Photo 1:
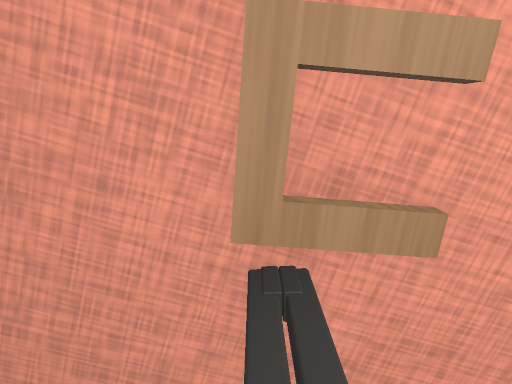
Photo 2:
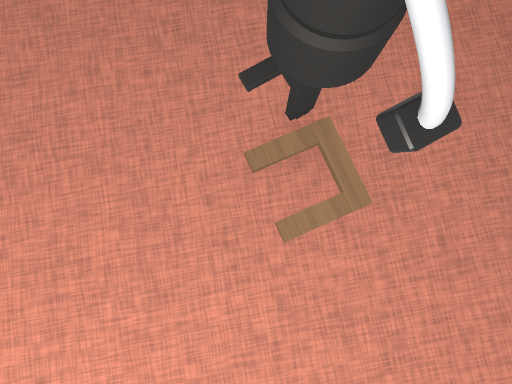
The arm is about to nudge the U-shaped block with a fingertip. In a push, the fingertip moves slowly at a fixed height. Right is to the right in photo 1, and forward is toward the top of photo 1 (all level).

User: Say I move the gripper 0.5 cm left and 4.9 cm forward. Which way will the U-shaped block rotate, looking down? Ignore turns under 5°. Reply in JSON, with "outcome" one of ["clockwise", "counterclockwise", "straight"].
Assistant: {"outcome": "clockwise"}
